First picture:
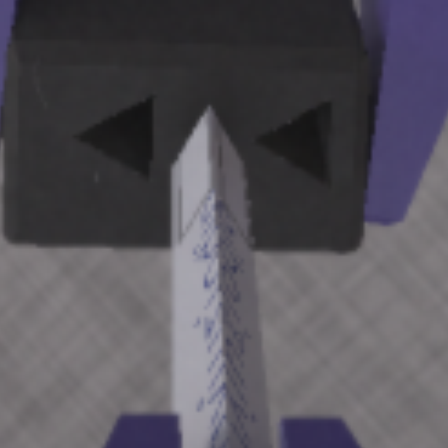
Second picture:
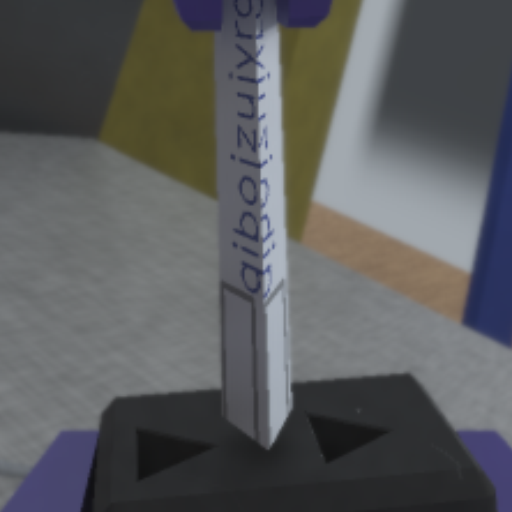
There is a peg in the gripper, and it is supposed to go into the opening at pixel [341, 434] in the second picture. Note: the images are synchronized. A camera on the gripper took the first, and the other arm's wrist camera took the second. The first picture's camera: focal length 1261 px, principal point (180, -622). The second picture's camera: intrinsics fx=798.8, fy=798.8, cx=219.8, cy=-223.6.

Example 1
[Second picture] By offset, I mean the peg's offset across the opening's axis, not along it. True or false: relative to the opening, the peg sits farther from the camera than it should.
False

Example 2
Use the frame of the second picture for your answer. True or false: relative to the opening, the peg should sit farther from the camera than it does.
True

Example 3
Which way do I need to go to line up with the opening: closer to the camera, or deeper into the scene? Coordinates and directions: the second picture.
Deeper into the scene.

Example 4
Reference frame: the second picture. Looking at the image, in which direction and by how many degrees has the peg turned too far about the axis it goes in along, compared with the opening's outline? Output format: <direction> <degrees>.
counterclockwise 32

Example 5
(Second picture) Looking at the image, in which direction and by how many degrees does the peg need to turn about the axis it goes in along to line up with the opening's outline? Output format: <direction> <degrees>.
clockwise 32

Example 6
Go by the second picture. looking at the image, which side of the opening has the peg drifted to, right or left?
left

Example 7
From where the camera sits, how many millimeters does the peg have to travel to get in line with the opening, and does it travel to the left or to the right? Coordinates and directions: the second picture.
8.8 mm, to the right

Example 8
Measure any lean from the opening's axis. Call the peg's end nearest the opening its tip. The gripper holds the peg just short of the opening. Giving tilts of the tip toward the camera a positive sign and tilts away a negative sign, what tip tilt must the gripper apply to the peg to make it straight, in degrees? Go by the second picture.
+3°
